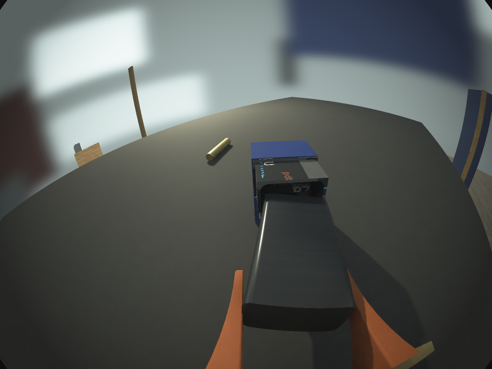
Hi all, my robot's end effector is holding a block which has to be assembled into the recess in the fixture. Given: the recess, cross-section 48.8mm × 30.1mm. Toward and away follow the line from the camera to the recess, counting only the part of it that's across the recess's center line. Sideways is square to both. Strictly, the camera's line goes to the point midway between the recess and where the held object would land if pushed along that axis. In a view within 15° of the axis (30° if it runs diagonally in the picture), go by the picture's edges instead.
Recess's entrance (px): (292, 199)
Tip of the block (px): (294, 211)
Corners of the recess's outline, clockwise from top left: (260, 184), (325, 180), (319, 211), (261, 216)
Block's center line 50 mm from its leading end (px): (296, 263)
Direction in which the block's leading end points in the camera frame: [0.18, -0.44, 0.88]
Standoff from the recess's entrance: 8.4 mm
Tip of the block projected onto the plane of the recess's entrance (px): (292, 204)
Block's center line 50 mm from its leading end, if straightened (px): (310, 268)

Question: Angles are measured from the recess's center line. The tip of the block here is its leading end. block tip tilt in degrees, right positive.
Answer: 8

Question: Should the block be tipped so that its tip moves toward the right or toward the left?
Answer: Its tip should move toward the left.

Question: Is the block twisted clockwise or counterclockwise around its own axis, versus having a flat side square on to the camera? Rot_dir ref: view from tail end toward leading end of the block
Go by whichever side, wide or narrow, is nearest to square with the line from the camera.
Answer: Clockwise

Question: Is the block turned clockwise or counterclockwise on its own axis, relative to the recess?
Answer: Clockwise

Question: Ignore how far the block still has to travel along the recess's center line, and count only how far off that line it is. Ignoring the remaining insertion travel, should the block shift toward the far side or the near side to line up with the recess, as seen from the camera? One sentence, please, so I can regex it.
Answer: It should shift toward the near side.

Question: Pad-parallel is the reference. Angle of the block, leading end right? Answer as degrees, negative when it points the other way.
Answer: 10

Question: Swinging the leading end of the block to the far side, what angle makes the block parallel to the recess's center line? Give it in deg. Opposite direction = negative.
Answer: -9
